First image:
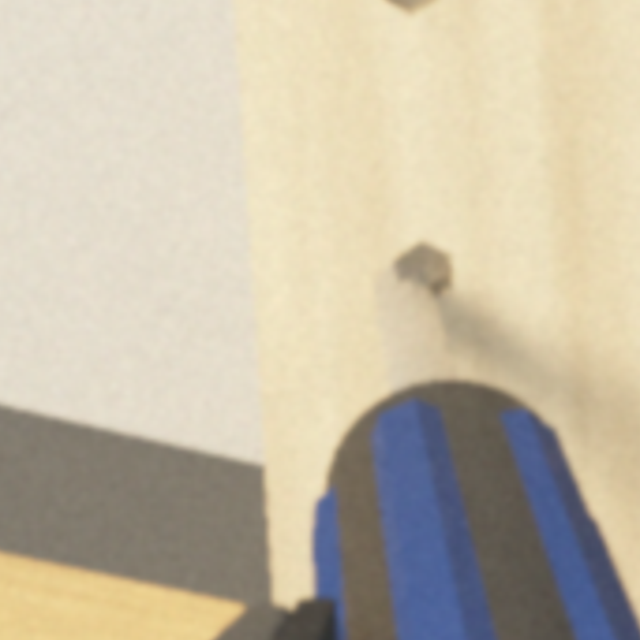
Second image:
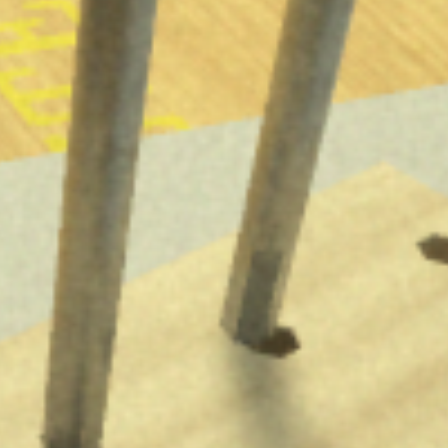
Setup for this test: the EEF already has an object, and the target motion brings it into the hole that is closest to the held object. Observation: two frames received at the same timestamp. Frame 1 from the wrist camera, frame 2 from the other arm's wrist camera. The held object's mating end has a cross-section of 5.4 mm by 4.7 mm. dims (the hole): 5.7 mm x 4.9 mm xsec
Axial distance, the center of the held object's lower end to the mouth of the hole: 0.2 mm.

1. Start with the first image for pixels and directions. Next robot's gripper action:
Roll the object 14.0 degrees clockwise, as seen from its rear end. Move the object 2 mm right and 1 mm toward the top of the picture. Then push it straight in.
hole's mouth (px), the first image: [424, 272]
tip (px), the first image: [401, 288]
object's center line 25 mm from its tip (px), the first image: [416, 351]
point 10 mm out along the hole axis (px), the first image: [428, 295]
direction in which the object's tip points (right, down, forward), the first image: [-0.25, -0.26, 0.93]
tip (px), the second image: [246, 331]
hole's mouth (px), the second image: [272, 339]
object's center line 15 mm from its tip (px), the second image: [280, 182]
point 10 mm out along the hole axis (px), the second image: [293, 242]
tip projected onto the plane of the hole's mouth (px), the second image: [246, 333]
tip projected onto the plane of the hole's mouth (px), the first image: [401, 287]
